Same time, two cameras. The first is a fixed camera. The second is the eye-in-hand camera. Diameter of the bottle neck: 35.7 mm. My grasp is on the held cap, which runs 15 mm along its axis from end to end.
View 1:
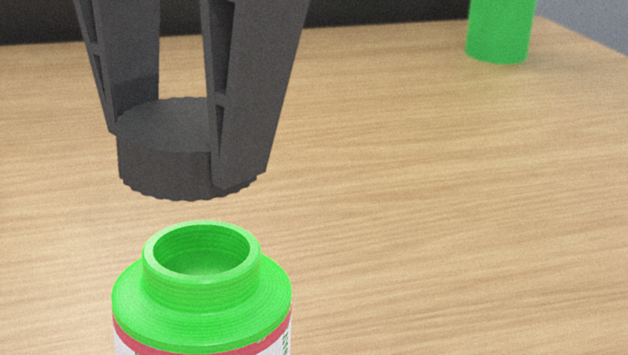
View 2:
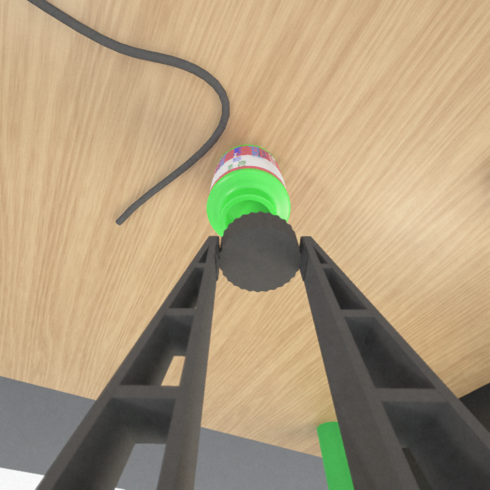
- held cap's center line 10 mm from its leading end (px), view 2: (259, 256)
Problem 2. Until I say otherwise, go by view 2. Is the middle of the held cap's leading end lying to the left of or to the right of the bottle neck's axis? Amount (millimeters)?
5 mm right
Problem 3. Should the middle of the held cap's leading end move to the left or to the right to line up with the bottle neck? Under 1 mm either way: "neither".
left
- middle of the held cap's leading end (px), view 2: (258, 245)
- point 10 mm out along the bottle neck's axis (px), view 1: (201, 219)
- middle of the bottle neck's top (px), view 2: (248, 221)
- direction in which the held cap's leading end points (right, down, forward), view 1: [-0.04, 0.89, 0.45]
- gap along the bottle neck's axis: 25 mm
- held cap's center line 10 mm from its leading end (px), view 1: (189, 137)
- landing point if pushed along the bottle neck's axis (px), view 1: (192, 241)
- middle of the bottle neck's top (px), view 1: (201, 248)
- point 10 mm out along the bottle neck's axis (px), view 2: (249, 230)
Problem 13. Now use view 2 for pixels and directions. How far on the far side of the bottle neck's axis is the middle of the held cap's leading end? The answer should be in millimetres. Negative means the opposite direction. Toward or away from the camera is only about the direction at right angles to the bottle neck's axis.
1
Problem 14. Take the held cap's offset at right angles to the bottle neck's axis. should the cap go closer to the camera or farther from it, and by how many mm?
closer to the camera, 1 mm
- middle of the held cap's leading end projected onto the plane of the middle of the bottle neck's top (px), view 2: (256, 222)
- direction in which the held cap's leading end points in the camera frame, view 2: [0.02, -0.56, 0.83]
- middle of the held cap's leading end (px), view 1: (190, 168)
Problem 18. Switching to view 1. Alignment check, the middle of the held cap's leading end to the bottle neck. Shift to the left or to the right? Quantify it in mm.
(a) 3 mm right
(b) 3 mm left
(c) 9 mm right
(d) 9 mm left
a
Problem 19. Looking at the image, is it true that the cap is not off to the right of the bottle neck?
Yes
